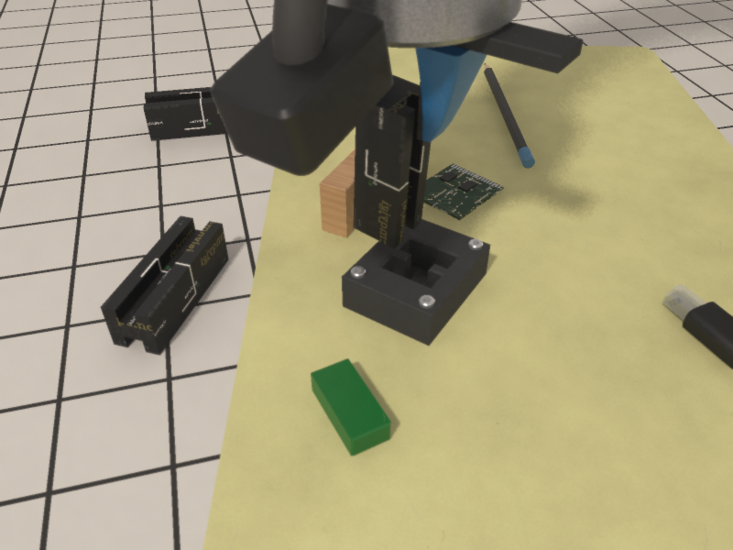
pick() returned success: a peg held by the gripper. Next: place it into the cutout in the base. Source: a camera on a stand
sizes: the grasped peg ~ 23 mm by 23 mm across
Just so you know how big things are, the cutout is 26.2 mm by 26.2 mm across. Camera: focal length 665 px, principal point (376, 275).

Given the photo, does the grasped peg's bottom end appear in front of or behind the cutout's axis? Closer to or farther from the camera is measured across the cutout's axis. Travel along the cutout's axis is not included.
behind
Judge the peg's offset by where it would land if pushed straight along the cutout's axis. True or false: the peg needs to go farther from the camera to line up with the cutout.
False
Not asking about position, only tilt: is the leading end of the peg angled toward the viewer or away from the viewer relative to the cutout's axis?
away
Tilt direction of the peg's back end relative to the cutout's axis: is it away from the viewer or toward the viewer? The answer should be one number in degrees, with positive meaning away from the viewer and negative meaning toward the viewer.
-5
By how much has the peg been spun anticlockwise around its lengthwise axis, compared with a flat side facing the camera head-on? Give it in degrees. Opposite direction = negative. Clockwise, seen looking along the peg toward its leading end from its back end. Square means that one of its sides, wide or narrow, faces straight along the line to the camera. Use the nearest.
-32
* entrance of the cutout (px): (419, 260)
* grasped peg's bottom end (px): (387, 224)
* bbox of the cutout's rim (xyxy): [384, 238, 454, 285]
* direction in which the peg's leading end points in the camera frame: [-0.04, 0.69, 0.72]
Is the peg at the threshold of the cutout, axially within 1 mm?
no
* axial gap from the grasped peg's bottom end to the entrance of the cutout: 12.9 mm
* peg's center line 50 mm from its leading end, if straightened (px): (389, 128)
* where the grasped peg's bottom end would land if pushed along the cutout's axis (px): (387, 246)
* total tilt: 6°
